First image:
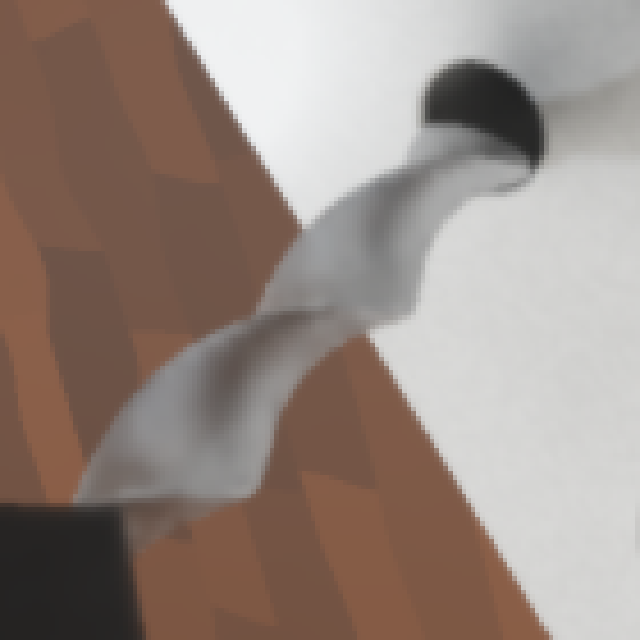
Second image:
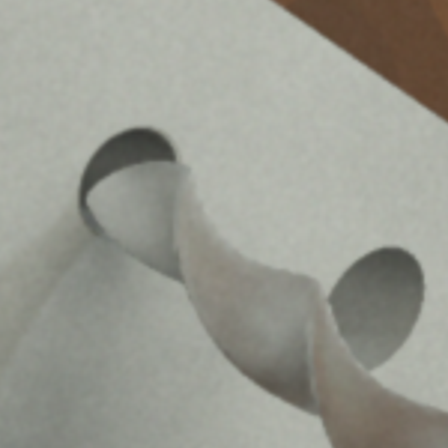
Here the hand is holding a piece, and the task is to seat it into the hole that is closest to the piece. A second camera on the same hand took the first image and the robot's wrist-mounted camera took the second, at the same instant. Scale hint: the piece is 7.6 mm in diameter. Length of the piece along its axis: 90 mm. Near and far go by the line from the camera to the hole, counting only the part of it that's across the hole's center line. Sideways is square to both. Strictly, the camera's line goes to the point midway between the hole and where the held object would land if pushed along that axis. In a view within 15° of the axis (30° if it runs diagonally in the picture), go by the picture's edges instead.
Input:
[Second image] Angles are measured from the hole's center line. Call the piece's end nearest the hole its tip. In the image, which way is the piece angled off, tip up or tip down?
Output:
Tip up
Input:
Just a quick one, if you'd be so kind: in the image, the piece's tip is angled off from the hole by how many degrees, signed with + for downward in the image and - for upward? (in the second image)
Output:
-7°
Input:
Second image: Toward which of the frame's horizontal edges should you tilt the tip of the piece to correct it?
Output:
Toward the bottom edge
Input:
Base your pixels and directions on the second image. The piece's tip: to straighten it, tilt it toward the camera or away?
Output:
Toward, by 8°.
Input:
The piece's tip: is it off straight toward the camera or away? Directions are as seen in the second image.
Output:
Away, by 8°.
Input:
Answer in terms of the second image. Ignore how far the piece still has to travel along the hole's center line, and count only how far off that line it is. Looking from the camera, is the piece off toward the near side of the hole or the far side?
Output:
Near side
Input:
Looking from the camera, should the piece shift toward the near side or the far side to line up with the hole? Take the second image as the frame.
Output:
Far side
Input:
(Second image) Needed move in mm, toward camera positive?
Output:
-1.2 mm
